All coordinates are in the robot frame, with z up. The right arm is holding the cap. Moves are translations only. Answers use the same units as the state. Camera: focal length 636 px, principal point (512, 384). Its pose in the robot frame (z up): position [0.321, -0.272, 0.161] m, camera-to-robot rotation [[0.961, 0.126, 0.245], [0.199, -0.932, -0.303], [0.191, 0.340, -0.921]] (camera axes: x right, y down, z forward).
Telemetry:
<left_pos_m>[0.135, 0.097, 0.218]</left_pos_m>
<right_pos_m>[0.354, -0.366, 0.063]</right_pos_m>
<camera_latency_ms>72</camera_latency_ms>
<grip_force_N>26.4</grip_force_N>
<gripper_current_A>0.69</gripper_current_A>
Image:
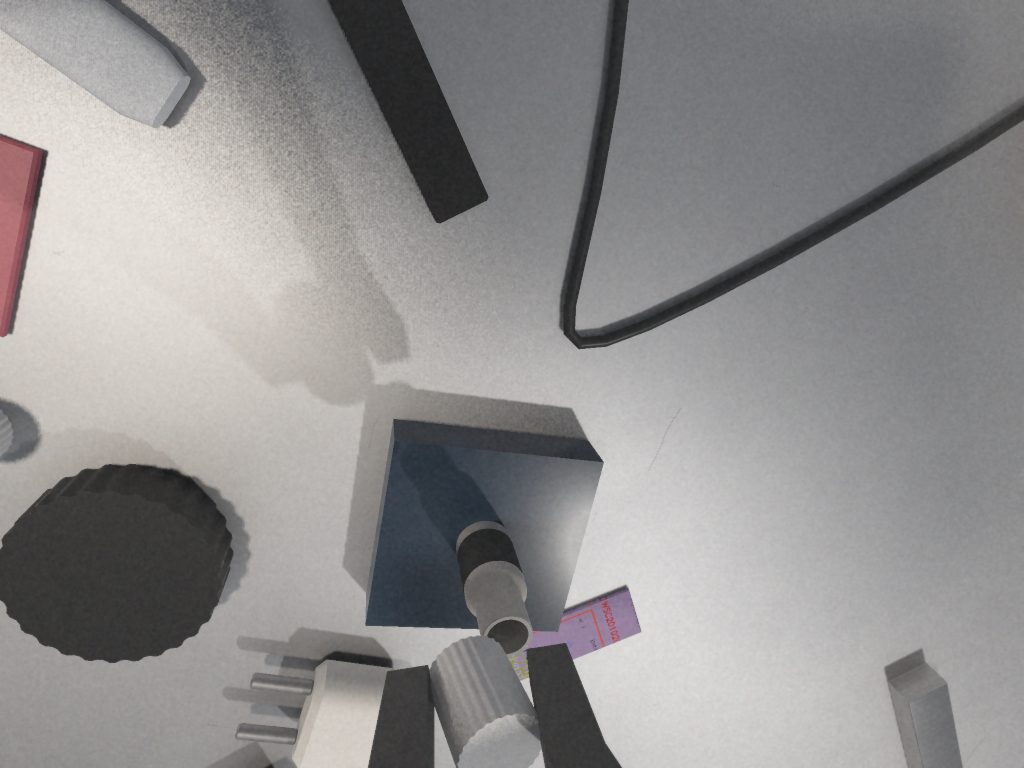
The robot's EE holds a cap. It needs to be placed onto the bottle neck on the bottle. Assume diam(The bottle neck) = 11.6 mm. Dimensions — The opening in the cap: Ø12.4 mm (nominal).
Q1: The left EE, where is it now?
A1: [0.135, 0.097, 0.218]
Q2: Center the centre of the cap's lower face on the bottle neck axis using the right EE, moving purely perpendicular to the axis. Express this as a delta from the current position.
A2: [0.010, 0.001, 0.000]
